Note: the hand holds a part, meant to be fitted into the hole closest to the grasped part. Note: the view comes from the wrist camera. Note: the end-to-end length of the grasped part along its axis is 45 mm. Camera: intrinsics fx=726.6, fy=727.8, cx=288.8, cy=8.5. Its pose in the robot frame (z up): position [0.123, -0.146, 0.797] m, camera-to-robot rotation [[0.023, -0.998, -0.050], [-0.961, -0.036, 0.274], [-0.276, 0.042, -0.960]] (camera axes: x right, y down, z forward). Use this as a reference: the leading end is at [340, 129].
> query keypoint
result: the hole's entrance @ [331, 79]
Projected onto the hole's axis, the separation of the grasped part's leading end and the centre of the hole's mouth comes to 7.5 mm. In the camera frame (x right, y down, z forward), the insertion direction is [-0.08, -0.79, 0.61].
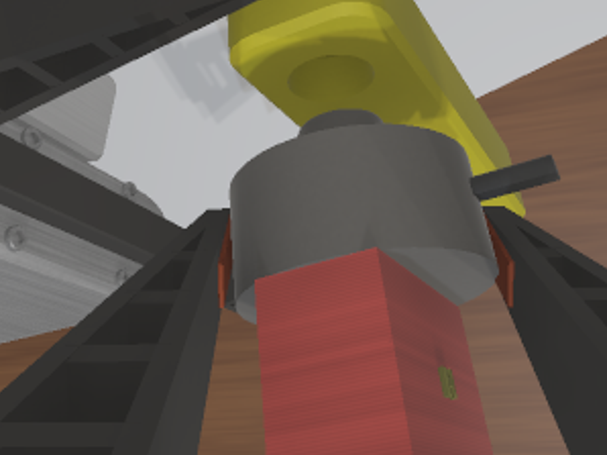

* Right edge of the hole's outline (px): [374, 73]
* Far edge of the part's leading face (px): [343, 148]
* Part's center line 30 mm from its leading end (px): [377, 359]
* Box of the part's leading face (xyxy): [299, 108, 382, 149]
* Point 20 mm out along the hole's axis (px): [349, 210]
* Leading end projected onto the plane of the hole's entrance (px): [334, 84]
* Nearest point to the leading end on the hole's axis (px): [337, 125]

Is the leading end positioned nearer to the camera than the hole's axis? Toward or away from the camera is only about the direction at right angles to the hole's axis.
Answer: No

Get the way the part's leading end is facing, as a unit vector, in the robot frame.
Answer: [0.76, 0.29, -0.59]

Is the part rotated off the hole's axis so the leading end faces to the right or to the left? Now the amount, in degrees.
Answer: Left, 1°

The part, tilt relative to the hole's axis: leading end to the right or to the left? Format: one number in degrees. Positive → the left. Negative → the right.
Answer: +1

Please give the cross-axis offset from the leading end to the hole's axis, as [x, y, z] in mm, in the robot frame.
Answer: [1.0, 0.2, 1.3]
